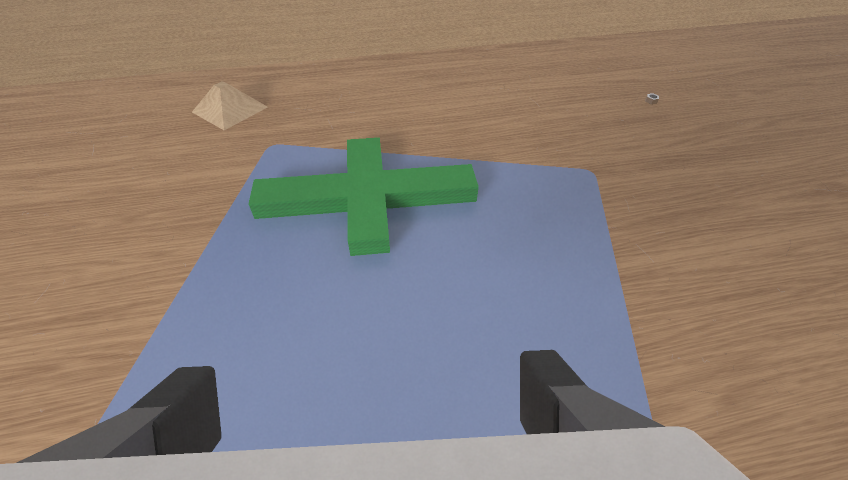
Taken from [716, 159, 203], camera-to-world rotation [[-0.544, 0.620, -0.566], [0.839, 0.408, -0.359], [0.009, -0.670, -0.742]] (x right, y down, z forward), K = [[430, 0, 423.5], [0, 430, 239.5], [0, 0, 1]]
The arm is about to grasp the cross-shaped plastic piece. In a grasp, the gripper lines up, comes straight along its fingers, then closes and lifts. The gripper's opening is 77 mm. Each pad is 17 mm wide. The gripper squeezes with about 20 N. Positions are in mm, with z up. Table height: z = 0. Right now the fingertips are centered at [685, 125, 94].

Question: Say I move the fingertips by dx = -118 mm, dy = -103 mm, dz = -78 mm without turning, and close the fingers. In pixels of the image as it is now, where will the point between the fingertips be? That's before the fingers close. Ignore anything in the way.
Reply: [367, 204]

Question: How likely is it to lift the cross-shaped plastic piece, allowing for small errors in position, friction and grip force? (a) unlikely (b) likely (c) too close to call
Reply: b

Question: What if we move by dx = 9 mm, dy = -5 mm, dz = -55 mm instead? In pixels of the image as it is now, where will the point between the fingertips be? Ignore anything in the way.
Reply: [355, 473]

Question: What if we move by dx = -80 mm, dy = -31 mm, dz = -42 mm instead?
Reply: [432, 252]

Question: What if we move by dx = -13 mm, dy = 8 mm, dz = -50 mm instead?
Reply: [421, 433]

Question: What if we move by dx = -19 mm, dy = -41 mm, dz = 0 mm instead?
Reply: [304, 277]

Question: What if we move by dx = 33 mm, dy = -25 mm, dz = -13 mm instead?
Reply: [218, 468]

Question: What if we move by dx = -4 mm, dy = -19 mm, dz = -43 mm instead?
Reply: [343, 406]

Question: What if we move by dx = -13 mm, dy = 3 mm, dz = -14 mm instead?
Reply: [411, 383]

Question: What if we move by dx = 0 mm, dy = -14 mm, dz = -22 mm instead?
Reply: [341, 399]
